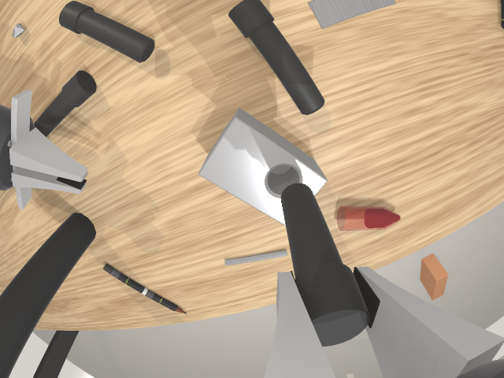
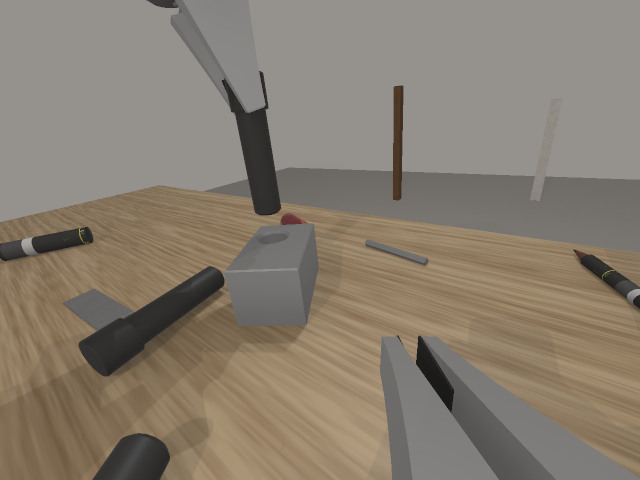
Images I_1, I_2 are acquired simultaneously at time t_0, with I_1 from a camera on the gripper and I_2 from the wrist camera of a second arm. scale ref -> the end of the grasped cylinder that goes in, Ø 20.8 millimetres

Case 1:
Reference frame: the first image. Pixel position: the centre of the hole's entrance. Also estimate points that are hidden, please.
(283, 181)
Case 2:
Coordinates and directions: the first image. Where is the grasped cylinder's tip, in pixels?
(296, 196)
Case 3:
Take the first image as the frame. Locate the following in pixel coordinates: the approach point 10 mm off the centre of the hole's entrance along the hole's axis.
(285, 188)
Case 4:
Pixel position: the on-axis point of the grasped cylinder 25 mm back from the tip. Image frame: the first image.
(303, 218)
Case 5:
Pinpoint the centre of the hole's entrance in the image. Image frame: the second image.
(273, 236)
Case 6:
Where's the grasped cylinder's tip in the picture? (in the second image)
(268, 212)
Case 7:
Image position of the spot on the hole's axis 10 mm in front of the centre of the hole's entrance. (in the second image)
(270, 224)
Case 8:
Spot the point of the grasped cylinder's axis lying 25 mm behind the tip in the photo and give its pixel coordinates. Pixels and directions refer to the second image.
(262, 180)
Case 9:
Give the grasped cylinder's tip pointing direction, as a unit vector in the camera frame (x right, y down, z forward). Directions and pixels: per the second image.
[0.10, 0.91, 0.40]
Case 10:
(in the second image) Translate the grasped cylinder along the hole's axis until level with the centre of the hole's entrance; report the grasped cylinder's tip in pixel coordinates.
(272, 233)
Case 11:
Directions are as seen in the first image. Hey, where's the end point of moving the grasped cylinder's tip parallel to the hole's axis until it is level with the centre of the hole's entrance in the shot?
(292, 183)
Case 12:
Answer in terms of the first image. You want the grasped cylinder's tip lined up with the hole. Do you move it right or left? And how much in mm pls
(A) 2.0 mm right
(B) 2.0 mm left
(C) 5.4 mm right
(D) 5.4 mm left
D
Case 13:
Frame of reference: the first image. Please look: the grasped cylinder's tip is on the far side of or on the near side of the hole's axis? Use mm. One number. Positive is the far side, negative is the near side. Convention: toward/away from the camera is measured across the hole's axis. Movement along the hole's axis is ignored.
3.6
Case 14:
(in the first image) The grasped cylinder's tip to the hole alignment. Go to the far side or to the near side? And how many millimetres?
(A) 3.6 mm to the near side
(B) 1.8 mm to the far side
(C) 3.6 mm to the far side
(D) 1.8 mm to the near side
A
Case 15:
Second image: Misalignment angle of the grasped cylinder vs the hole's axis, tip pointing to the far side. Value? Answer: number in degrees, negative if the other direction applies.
0
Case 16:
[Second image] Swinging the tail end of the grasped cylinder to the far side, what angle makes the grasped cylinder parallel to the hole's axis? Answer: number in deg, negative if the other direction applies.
0
